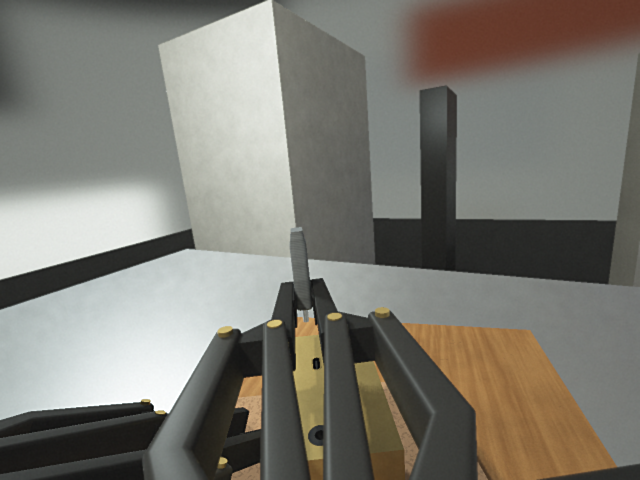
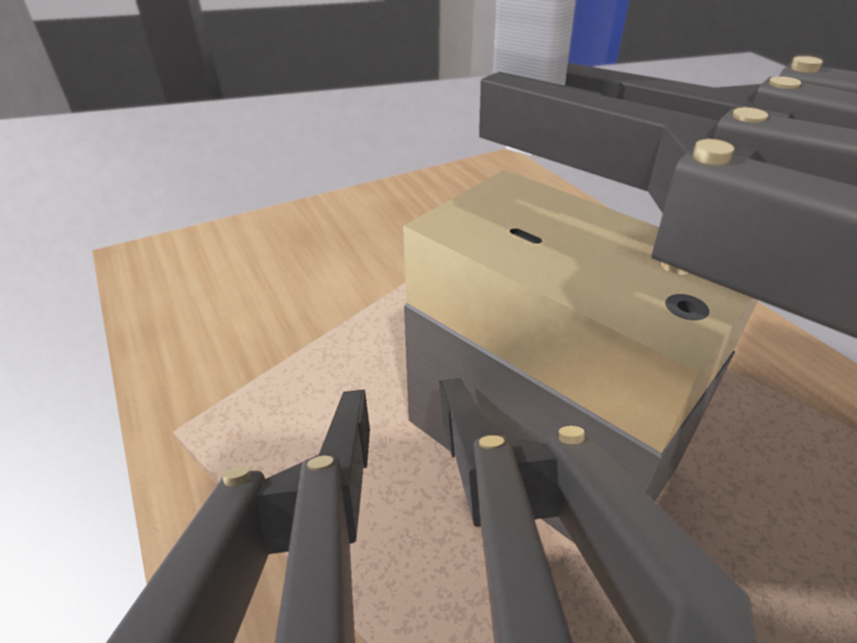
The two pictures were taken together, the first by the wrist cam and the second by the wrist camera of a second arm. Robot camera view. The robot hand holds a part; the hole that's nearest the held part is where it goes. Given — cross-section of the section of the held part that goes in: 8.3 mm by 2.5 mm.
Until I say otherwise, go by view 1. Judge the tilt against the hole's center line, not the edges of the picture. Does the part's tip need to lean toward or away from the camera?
It needs to lean away from the camera.

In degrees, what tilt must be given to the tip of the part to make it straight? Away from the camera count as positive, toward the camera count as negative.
+2°

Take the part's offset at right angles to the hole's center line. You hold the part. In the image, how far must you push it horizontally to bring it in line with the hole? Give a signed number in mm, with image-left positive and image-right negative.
-3 mm

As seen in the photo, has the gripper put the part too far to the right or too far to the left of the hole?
It has put it too far to the left.

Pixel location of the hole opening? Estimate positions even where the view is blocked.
(316, 363)

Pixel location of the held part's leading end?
(306, 318)

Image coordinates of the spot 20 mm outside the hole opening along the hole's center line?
(312, 324)

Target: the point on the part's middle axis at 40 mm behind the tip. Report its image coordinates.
(296, 231)

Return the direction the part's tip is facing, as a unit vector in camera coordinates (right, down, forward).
[0.09, 0.97, 0.21]

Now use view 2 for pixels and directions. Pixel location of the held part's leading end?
(522, 151)

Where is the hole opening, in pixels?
(525, 236)

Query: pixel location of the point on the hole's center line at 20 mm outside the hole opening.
(535, 158)

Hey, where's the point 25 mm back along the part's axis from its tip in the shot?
(533, 24)

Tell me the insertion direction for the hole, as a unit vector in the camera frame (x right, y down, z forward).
[0.00, 0.76, 0.65]

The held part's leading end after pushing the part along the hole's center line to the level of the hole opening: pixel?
(512, 237)

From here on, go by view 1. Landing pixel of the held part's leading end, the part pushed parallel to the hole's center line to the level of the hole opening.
(310, 361)

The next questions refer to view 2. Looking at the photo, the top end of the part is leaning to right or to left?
left

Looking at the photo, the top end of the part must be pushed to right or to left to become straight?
right
